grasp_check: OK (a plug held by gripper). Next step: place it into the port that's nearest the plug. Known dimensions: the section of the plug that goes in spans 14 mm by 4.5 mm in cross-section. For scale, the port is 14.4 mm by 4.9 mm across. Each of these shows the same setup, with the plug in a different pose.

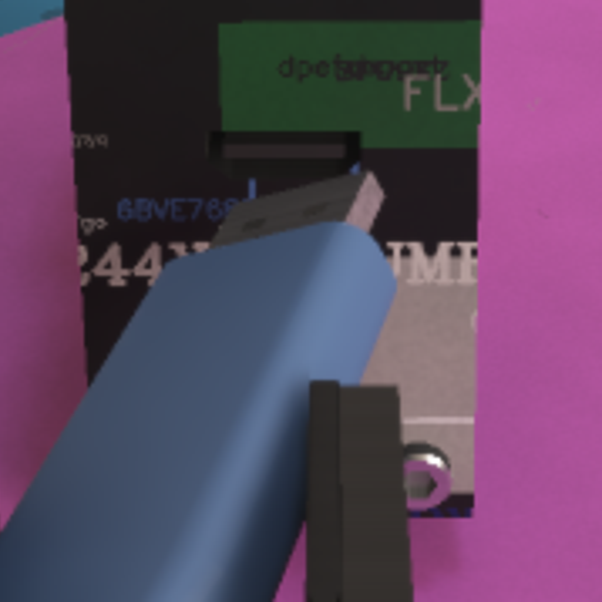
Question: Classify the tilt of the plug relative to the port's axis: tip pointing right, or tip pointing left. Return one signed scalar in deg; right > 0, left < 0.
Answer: 18

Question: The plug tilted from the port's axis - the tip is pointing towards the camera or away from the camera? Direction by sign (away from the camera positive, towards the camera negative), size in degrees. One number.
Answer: -10

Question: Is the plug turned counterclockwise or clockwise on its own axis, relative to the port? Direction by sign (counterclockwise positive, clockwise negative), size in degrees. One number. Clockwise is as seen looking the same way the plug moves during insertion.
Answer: 27
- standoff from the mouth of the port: 9.3 mm

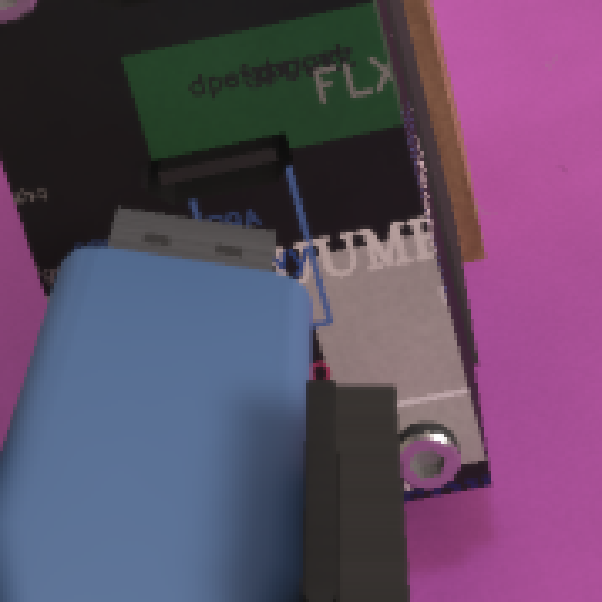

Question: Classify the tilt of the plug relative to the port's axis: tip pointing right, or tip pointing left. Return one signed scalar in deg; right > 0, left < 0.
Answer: 0

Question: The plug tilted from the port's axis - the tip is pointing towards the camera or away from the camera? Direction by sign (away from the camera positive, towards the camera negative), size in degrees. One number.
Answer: 0

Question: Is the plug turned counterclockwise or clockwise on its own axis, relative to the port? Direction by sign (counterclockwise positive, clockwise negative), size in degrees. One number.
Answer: -23
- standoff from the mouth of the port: 8.8 mm

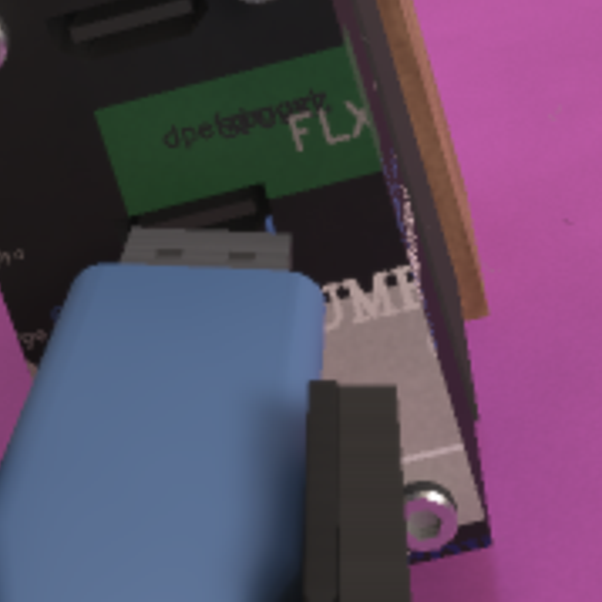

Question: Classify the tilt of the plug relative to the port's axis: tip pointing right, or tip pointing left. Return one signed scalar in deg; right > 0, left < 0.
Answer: 2

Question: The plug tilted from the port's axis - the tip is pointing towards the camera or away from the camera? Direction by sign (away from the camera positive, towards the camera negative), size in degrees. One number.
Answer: -1

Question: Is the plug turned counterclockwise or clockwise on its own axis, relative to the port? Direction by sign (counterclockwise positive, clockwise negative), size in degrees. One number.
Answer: -16
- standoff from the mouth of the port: 5.4 mm

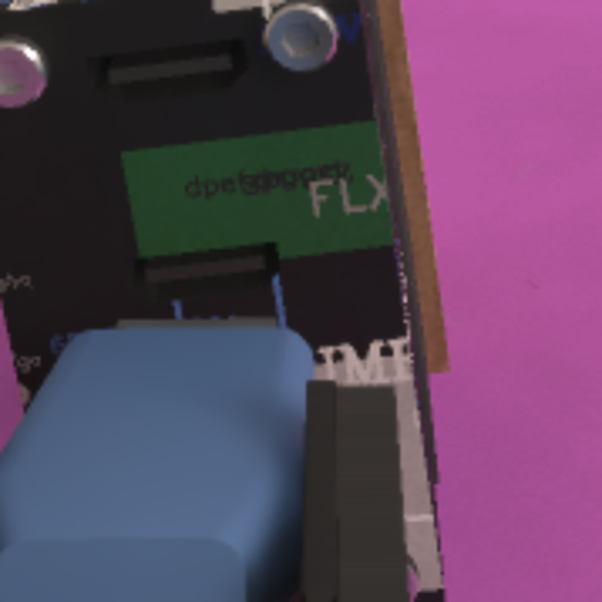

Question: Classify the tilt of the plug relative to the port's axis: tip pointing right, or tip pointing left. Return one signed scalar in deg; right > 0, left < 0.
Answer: 3

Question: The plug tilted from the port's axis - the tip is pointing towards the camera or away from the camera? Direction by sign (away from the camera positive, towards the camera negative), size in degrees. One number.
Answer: 16

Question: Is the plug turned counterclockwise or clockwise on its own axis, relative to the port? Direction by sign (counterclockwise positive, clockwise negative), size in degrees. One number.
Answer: -7
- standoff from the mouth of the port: 7.4 mm

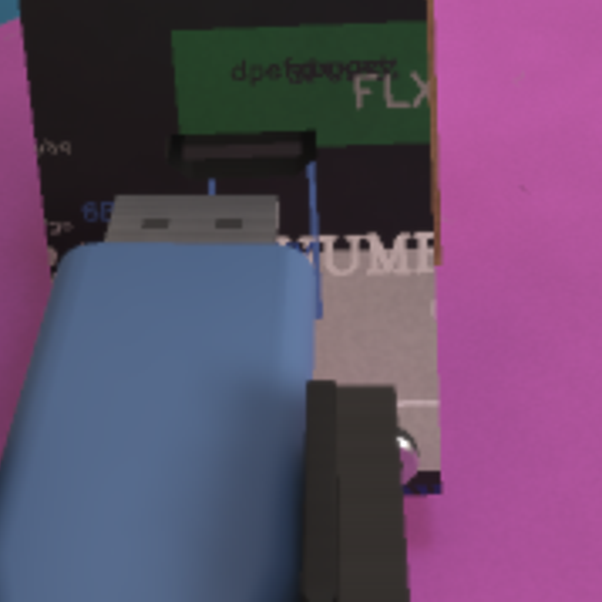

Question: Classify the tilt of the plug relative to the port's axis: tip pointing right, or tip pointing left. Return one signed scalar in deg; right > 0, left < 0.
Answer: 0

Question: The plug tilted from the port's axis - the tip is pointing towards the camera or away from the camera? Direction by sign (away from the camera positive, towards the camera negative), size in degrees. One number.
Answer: -3

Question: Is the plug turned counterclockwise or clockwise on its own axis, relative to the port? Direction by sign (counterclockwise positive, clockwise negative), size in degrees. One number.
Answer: -2
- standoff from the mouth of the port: 11.0 mm

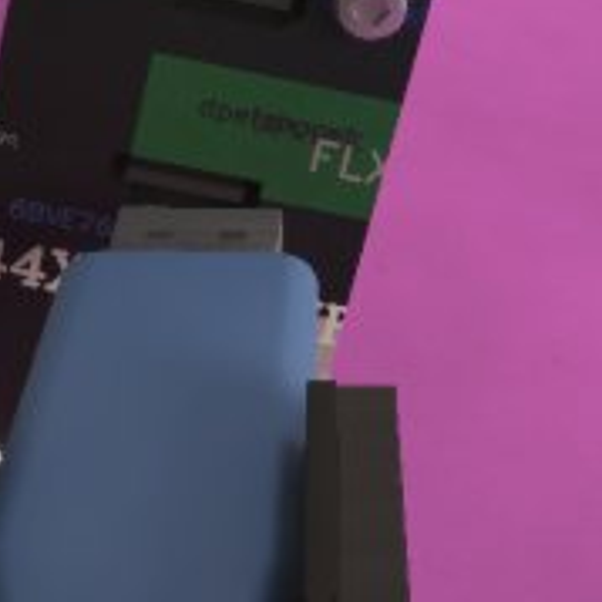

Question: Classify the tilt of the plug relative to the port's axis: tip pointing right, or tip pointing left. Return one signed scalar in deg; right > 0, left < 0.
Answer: 2

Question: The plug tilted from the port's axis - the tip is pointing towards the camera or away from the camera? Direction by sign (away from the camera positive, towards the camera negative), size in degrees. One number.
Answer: -2

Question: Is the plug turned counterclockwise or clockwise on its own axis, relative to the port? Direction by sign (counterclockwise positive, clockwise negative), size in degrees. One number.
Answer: 14
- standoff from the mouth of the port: 9.4 mm

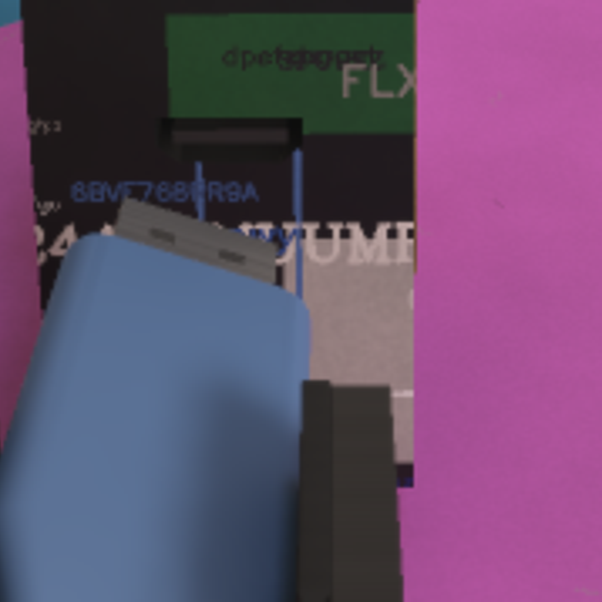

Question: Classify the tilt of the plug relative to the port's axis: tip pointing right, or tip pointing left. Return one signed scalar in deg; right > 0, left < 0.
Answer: 0

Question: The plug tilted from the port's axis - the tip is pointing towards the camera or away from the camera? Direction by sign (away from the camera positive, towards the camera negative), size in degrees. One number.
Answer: 0

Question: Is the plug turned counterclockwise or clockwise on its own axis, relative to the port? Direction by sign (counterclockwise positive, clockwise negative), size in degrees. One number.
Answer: -20
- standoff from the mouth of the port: 14.2 mm

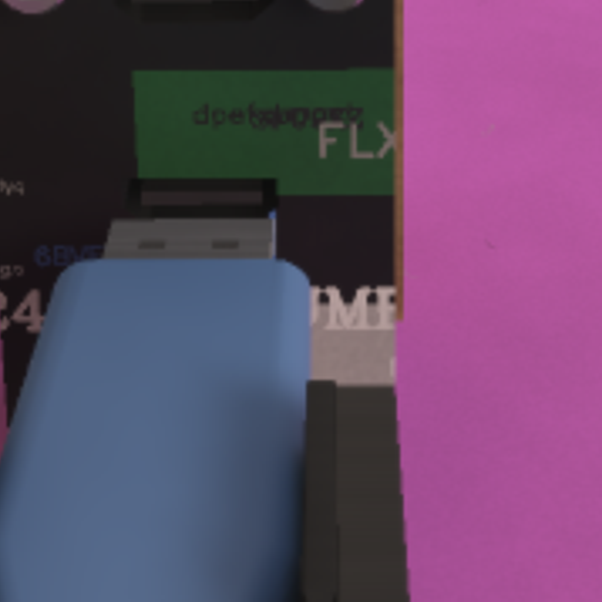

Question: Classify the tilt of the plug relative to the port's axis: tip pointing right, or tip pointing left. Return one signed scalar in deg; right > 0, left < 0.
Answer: 0

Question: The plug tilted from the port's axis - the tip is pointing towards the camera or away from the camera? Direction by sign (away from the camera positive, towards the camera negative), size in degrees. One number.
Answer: 0

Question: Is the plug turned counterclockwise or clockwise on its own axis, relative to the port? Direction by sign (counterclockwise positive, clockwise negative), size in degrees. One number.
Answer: 0
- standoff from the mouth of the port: 6.4 mm
